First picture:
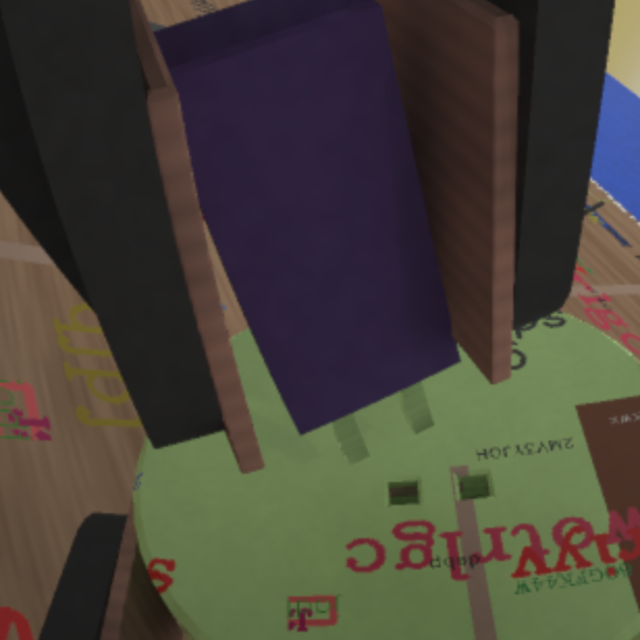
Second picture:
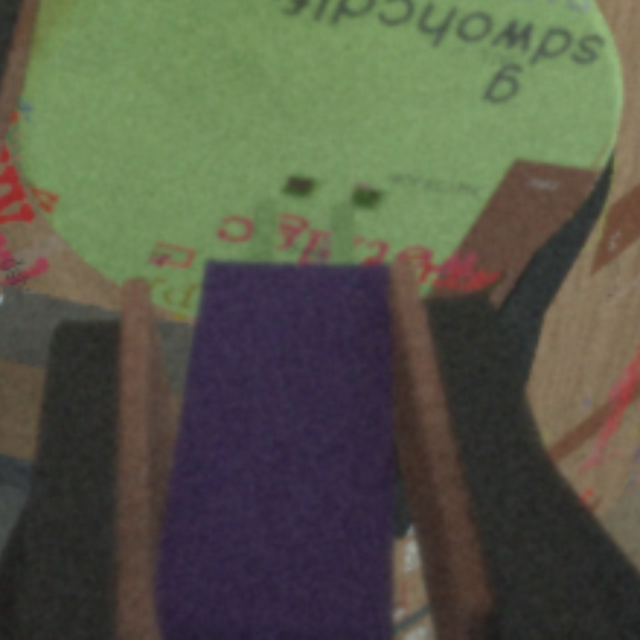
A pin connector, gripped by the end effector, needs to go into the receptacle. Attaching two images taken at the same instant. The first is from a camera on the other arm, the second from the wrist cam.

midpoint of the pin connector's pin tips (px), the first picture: [388, 438]
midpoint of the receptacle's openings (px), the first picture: [438, 487]
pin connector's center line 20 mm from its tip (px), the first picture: [313, 223]
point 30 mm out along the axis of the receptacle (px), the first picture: [419, 133]
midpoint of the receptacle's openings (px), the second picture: [333, 195]
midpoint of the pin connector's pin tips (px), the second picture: [306, 209]
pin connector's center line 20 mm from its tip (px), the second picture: [288, 454]
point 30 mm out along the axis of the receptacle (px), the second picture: [396, 568]
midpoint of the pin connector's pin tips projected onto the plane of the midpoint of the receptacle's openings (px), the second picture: [301, 169]
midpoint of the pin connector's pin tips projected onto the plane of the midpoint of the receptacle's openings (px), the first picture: [392, 469]
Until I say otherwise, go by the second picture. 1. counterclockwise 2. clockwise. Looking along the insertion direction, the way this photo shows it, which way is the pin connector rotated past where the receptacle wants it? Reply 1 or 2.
1
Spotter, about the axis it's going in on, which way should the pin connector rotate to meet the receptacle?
Clockwise
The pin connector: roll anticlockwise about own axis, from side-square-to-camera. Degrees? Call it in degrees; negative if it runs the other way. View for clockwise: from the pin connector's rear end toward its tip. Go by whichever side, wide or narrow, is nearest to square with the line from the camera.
4.7
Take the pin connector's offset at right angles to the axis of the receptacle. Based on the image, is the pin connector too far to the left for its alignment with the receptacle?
Yes
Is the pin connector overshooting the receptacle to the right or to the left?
left
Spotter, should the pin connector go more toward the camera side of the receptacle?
No
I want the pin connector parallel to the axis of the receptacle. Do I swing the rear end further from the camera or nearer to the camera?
further
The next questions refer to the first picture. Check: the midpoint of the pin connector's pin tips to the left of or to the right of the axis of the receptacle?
left
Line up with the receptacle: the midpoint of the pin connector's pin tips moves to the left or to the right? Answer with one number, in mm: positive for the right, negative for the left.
3.2
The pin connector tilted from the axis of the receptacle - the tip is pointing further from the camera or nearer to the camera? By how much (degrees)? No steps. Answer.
1.2 degrees further
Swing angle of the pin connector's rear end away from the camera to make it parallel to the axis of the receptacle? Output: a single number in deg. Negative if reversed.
1.2
